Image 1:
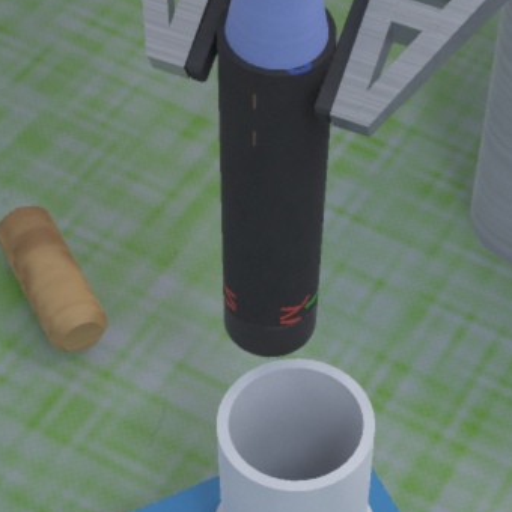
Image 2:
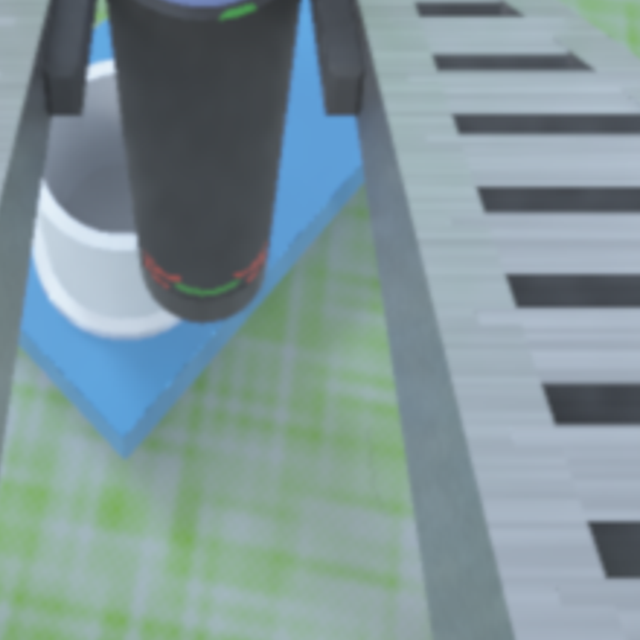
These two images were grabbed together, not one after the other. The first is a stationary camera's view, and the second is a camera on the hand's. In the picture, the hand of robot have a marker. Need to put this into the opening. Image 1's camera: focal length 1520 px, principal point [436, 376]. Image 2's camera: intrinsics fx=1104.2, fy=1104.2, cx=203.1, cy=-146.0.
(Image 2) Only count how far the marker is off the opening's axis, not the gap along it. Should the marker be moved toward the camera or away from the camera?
away from the camera

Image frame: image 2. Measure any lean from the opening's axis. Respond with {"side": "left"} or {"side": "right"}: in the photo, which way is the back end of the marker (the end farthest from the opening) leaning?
{"side": "left"}

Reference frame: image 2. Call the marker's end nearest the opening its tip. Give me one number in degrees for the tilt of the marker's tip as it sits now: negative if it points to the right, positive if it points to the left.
-3°

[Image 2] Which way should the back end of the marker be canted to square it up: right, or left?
It should be canted right.

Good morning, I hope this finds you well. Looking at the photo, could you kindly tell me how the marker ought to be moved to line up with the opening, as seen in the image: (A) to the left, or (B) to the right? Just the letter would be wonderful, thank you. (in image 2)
A

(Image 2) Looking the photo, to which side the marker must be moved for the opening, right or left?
Left

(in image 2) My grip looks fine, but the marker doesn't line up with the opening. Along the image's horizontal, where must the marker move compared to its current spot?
To the left of it.

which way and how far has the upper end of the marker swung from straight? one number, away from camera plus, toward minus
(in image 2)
+4°
